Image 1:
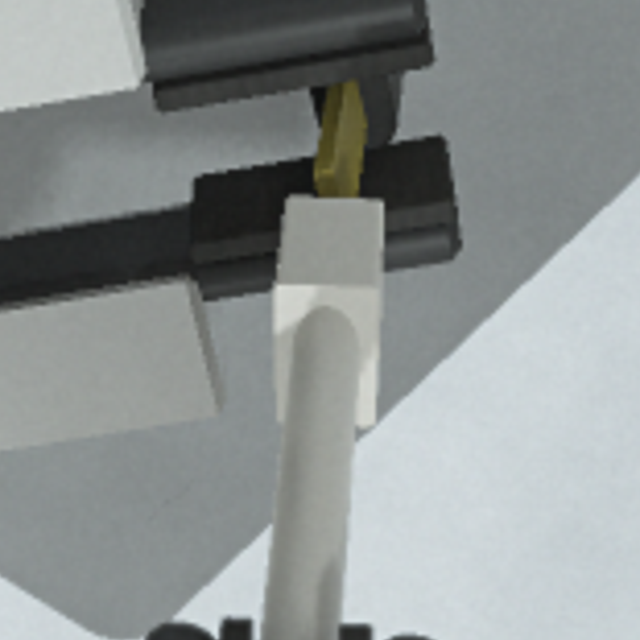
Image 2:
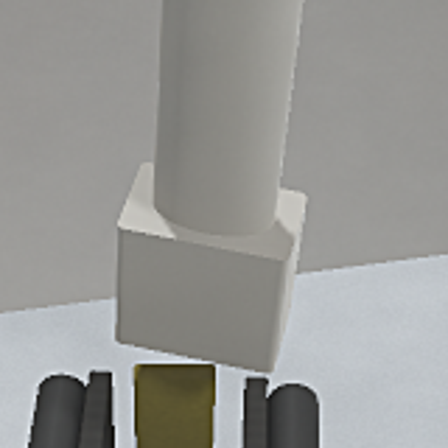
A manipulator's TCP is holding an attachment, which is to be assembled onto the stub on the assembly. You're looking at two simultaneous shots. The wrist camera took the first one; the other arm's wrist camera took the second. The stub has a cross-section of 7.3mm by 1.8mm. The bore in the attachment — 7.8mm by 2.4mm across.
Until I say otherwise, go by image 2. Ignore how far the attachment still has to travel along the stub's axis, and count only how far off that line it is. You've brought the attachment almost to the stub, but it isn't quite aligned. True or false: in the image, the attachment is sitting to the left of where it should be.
False
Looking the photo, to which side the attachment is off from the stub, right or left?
Right
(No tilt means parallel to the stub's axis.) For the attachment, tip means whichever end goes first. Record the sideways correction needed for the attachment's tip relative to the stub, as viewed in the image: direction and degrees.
Right, 2°
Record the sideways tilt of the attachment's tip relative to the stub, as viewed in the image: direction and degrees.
Left, 2°
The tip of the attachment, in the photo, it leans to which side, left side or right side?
left
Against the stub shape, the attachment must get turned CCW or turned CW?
CCW
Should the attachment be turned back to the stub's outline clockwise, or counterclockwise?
counterclockwise
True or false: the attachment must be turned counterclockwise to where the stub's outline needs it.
True
